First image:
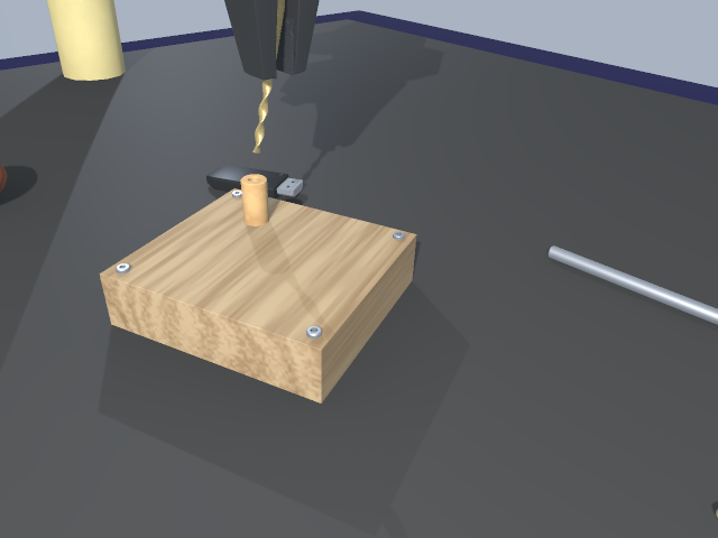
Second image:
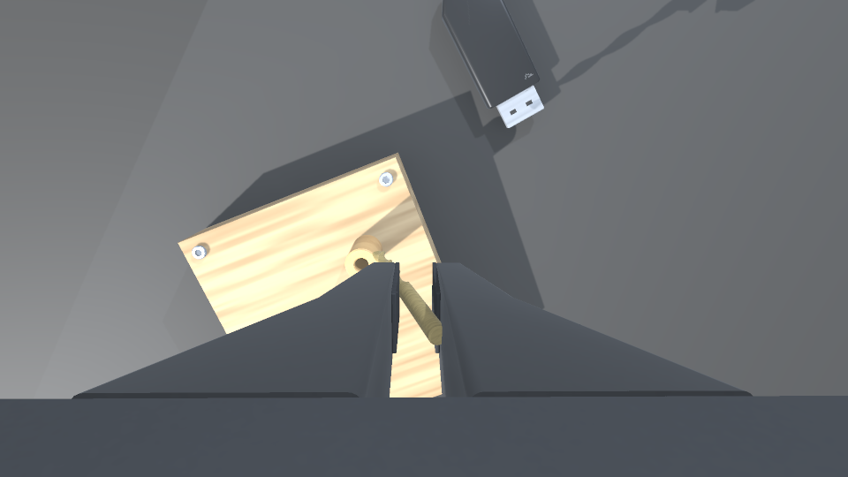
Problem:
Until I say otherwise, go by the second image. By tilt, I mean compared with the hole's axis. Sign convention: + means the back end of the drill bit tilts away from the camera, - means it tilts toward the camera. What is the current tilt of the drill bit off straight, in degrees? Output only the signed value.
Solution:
-5
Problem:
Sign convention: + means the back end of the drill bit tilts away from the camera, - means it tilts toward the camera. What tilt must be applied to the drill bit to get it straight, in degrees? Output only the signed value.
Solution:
+5
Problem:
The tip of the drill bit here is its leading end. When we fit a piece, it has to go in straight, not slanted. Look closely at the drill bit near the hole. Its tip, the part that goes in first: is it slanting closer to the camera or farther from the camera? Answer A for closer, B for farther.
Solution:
B
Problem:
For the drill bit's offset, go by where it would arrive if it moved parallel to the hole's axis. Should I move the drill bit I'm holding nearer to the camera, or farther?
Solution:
I should move it farther.
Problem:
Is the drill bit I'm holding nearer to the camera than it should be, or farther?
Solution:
It's nearer than it should be.
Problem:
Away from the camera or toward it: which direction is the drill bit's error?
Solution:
Toward the camera.
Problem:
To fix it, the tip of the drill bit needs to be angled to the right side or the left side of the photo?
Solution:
It needs to be angled to the right side.
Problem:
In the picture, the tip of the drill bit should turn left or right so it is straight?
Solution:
right
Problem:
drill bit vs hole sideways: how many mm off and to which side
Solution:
4 mm, right
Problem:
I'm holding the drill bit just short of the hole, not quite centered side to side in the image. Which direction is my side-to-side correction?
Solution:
Leftward.
